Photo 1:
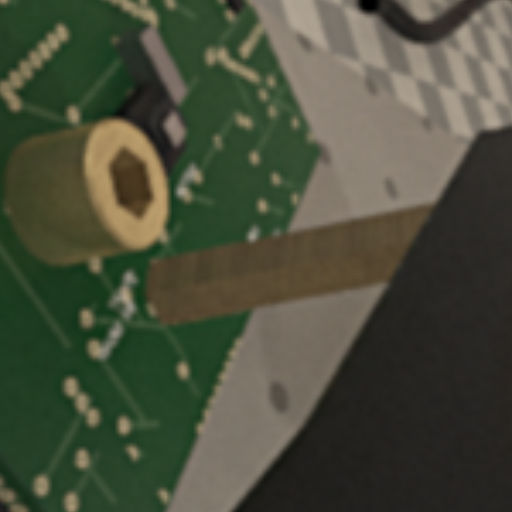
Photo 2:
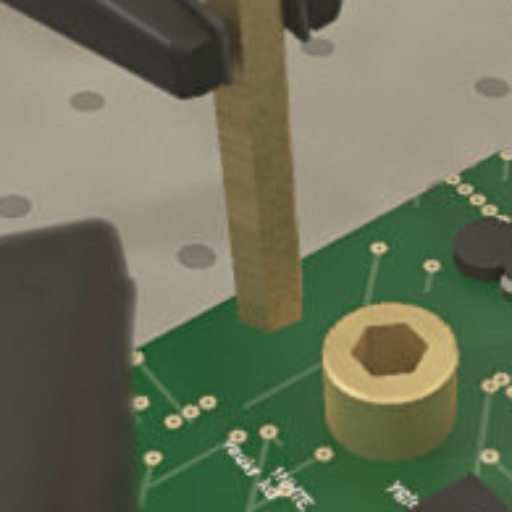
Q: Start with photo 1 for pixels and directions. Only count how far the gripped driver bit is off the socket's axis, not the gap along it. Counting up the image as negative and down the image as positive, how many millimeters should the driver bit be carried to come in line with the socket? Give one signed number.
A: -10.7 mm
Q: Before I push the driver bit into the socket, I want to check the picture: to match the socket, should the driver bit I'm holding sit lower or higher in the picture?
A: higher
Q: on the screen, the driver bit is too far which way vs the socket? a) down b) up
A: a
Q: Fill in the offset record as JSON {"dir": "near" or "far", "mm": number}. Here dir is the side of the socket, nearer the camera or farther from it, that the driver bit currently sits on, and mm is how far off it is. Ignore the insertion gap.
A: {"dir": "near", "mm": 3.9}
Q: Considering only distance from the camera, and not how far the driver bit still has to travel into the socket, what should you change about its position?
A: Move it farther from the camera
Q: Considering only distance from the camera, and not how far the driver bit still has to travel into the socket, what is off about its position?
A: It is too close to the camera
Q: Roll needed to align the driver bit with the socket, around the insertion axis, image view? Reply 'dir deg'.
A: cw 23.4
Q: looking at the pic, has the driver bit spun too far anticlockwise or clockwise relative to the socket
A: anticlockwise
